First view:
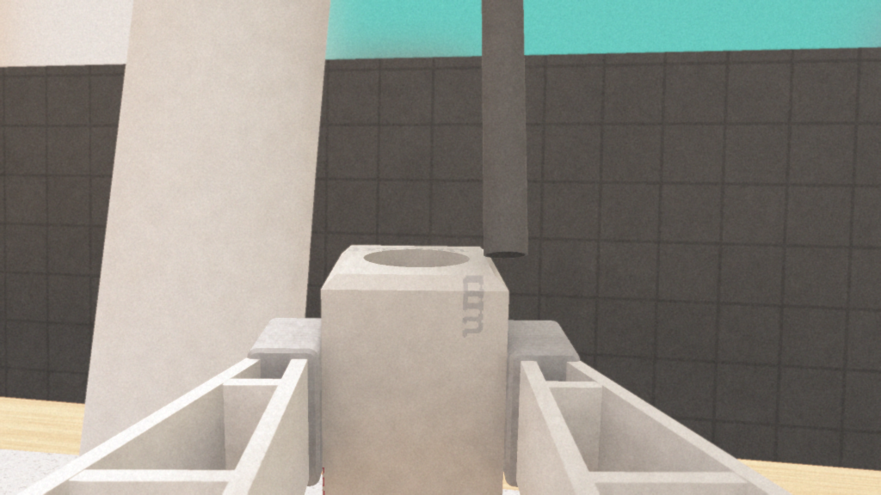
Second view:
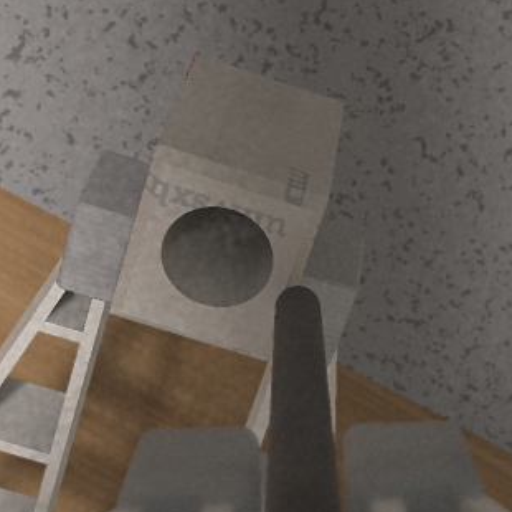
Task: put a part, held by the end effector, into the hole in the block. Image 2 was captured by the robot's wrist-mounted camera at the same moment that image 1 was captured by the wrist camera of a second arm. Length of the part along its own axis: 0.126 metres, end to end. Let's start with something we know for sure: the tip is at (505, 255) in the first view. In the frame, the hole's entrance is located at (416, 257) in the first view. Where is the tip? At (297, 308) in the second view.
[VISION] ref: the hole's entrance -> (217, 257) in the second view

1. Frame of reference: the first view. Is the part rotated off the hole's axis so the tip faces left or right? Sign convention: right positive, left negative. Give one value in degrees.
+1.4

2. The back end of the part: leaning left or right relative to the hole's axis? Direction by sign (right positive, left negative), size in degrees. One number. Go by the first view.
-1.4

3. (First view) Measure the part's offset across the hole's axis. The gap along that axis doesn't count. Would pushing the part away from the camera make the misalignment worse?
No

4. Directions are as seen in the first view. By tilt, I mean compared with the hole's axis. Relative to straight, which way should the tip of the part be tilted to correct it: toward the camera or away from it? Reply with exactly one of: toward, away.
away

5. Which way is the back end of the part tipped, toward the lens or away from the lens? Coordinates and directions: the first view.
Away from the lens
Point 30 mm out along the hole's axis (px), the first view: (419, 52)
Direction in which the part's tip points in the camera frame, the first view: [0.00, 0.99, -0.17]
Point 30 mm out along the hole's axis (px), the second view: (184, 369)
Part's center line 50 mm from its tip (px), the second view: (300, 399)
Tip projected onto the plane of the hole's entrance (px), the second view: (298, 304)
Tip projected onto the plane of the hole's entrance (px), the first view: (505, 262)

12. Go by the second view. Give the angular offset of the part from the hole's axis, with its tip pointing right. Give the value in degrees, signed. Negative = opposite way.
-1.2
